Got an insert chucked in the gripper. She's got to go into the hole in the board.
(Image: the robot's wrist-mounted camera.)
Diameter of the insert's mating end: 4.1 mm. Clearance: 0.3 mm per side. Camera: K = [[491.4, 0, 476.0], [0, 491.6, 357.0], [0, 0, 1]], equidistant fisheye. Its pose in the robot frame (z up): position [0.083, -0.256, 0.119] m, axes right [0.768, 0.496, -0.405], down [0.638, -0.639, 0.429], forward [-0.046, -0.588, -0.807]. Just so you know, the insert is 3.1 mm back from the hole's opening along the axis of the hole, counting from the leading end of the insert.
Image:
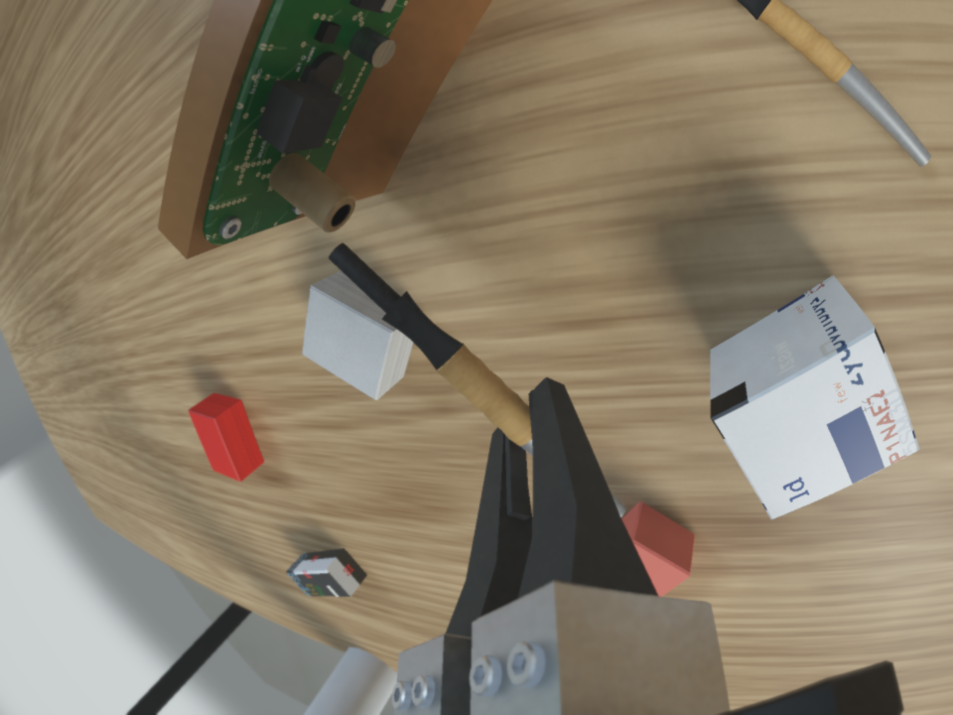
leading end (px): (335,250)
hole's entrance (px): (340,215)
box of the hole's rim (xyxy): [331, 205, 349, 225]
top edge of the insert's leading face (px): (343,242)
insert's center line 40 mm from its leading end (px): (492,397)
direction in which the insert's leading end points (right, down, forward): [-0.72, -0.68, -0.15]
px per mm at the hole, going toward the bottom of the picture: 5.5
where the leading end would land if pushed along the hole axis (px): (324,240)
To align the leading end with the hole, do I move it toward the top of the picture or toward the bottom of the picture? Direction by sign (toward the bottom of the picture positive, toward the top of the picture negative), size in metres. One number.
-0.0055
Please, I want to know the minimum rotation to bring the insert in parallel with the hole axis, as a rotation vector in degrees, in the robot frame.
[0, -7, 9]
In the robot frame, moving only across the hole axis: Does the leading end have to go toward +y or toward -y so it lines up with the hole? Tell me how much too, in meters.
+y, 0.0054 m
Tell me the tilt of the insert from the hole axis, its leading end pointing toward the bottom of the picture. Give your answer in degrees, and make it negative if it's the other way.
-4
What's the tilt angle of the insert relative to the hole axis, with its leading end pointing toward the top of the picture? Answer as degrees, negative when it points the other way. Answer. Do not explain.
4
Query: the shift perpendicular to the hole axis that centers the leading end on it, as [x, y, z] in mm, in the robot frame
[0.0, 5.4, -2.0]
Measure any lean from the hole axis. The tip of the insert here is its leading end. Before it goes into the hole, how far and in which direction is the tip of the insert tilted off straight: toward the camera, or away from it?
11° toward the camera
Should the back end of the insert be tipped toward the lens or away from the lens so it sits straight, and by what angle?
Toward the lens, 11°
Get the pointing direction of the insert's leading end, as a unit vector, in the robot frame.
[-0.98, 0.16, 0.12]
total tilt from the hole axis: 12 degrees
